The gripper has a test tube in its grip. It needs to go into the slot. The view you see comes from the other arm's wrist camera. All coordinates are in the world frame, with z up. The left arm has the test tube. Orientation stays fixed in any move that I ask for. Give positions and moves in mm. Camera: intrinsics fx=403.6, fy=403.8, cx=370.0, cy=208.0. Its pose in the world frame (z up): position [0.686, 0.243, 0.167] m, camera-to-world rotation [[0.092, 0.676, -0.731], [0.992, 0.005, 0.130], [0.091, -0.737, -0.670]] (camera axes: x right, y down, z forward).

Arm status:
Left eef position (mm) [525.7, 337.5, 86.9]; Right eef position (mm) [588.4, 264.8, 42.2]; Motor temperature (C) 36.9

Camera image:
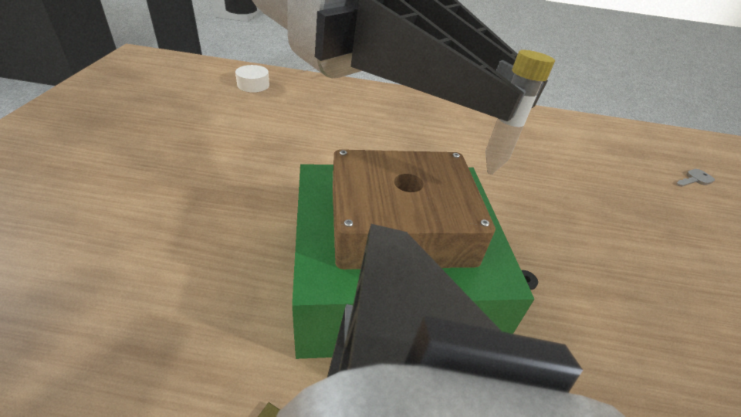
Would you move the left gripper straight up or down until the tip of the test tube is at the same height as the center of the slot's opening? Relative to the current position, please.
[0.0, 0.0, -16.2]
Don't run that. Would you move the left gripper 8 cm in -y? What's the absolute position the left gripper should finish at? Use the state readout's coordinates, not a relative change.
[525.7, 257.5, 86.9]
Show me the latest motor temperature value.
36.9 C
